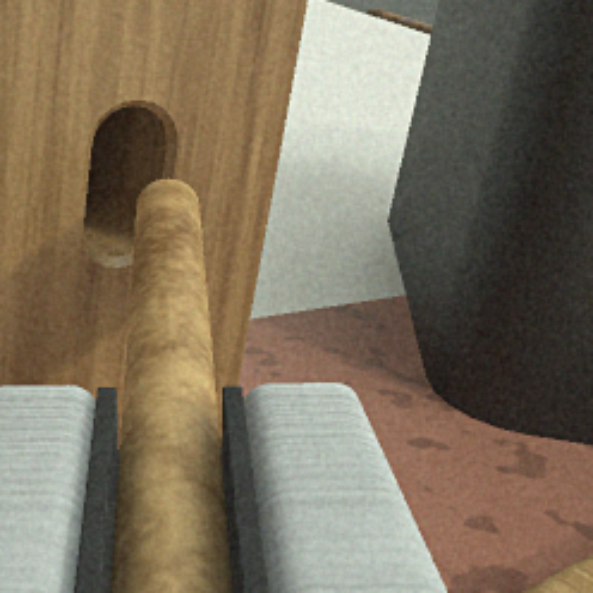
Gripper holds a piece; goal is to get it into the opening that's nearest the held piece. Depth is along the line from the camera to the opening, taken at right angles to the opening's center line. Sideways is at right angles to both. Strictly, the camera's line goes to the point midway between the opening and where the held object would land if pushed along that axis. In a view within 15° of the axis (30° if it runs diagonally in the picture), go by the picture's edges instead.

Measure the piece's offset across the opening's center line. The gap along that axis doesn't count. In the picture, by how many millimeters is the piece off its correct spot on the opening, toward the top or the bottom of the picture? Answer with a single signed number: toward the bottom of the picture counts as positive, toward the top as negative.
+2 mm

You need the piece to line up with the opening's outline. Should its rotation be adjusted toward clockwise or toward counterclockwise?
It should be adjusted toward clockwise.

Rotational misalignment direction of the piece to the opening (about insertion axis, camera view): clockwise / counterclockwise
counterclockwise

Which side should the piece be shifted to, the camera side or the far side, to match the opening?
The camera side, 6 mm.

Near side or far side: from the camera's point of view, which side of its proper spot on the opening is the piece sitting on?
Far side

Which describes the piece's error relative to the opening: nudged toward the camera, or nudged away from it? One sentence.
It's nudged away from the camera.

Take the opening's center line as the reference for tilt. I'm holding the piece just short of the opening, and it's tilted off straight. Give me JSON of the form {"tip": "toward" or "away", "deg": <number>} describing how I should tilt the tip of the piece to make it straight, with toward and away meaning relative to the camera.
{"tip": "toward", "deg": 20}

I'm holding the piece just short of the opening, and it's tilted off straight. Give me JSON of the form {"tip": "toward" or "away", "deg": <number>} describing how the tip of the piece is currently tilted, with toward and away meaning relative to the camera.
{"tip": "away", "deg": 20}

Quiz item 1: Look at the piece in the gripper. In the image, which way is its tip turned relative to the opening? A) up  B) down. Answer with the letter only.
A

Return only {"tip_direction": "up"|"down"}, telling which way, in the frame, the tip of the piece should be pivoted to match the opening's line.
{"tip_direction": "down"}
